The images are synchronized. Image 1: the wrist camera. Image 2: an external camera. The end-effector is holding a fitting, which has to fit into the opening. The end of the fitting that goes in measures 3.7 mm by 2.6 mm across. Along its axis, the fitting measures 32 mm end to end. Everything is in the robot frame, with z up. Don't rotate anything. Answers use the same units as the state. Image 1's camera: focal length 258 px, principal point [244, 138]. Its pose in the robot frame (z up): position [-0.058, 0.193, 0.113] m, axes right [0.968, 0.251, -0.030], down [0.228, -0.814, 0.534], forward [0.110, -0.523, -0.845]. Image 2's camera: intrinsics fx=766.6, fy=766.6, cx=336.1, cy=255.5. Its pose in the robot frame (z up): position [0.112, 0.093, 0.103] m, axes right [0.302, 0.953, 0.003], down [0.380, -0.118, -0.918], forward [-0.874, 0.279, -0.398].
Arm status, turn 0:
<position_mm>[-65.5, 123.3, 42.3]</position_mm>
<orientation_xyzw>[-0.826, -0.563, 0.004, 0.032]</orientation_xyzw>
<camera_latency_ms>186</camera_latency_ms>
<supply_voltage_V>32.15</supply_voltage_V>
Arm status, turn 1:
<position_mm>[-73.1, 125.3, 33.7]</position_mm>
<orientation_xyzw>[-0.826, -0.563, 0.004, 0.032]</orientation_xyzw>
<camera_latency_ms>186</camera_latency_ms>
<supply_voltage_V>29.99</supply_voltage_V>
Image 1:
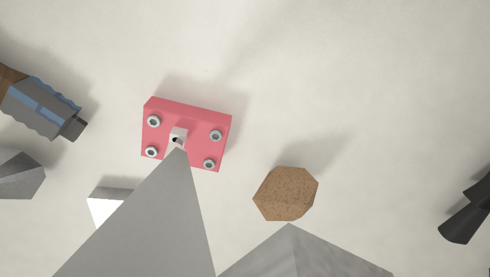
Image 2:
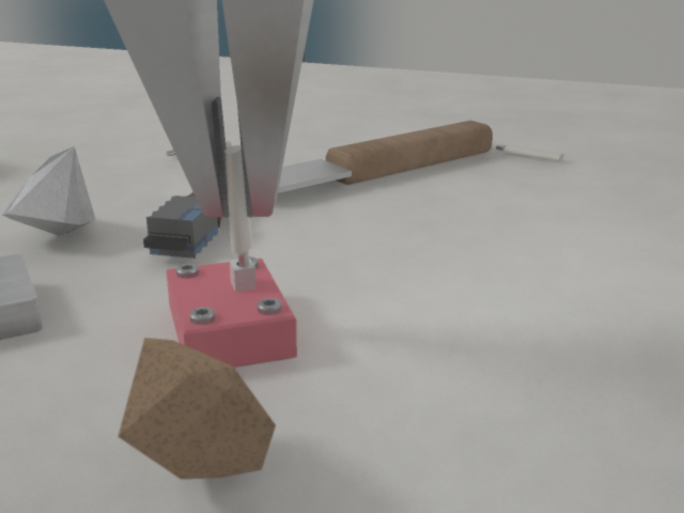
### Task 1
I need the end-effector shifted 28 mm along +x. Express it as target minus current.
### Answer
[28.0, 0.0, 0.0]

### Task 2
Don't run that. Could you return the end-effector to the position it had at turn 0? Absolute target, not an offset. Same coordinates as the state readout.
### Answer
[-65.5, 123.3, 42.3]

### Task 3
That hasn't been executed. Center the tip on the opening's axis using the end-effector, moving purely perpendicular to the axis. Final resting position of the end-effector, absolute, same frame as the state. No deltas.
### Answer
[-74.5, 125.1, 33.7]
